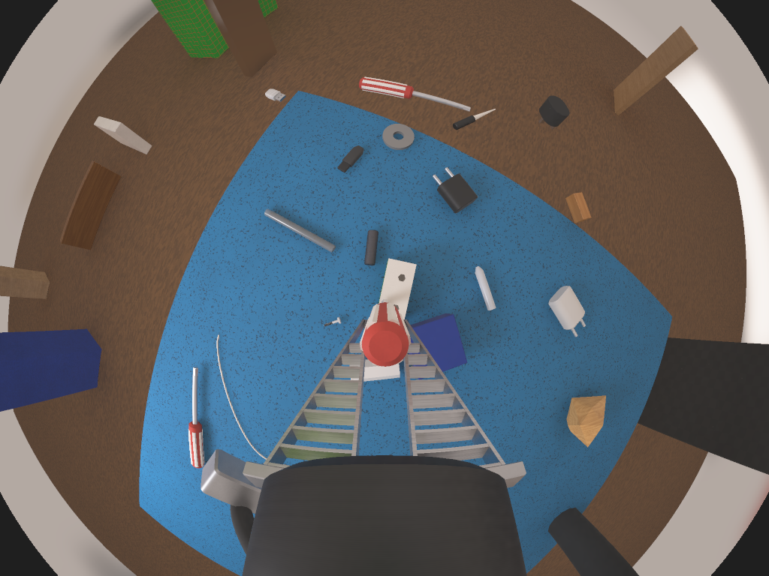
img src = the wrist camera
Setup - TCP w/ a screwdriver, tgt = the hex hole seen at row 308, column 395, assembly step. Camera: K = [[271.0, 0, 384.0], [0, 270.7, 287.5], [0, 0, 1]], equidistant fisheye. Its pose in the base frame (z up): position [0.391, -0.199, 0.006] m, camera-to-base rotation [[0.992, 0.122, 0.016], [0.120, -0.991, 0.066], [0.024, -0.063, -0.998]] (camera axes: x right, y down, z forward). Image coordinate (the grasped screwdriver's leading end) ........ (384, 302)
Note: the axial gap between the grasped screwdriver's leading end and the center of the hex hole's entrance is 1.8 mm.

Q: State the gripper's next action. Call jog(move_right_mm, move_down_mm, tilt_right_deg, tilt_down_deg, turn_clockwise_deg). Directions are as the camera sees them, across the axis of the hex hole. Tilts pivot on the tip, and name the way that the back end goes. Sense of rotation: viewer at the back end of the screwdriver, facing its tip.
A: jog(10.1, 6.0, 0, -1, 12)
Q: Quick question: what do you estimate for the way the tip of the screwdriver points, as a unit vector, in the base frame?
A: [0.01, 0.12, -0.99]
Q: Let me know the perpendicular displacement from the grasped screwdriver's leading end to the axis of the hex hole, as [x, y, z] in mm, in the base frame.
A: [10.8, -4.7, -0.4]
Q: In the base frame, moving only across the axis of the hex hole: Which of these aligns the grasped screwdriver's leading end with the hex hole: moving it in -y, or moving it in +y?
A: -y
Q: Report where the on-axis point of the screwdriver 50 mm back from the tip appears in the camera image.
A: (384, 309)
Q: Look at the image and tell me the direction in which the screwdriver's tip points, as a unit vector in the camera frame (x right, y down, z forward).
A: [0.00, -0.06, 1.00]
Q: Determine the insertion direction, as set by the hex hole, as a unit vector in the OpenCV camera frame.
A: [0.00, -0.05, 1.00]
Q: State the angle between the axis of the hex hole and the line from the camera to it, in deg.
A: 7 deg
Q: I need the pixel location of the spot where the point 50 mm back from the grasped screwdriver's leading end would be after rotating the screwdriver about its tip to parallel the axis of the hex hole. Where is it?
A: (385, 308)
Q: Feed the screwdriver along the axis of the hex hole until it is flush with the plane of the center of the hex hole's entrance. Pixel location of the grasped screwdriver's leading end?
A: (384, 302)
